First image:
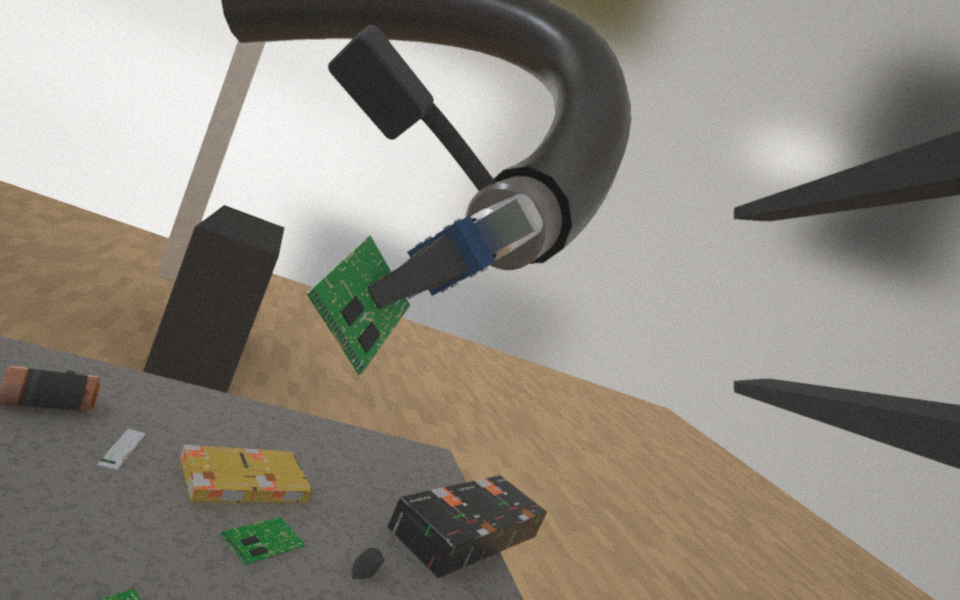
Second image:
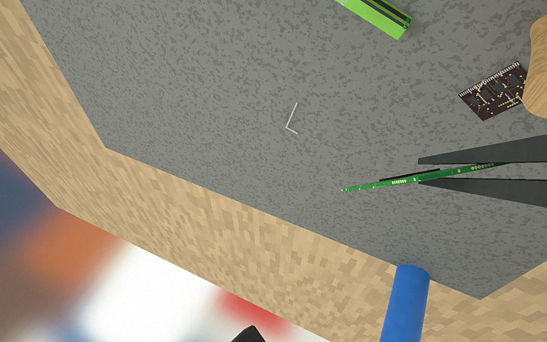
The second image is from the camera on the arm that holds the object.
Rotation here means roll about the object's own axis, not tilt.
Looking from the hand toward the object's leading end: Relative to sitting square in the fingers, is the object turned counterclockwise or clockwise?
counterclockwise
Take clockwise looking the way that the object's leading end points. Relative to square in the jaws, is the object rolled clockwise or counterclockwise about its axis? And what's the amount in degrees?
10° counterclockwise
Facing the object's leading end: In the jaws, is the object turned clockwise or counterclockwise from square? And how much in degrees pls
10° clockwise
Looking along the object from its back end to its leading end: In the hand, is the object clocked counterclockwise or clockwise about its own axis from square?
counterclockwise
